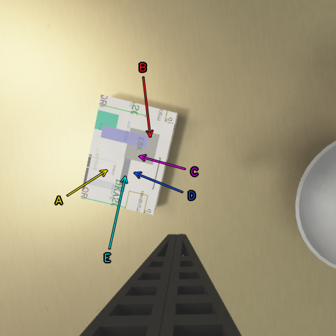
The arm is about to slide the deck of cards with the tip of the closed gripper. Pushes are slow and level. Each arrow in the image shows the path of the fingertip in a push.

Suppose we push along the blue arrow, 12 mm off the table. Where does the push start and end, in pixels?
From (182, 192) to (134, 173)

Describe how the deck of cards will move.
It slides, and turns clockwise by about 15° (seen from above).
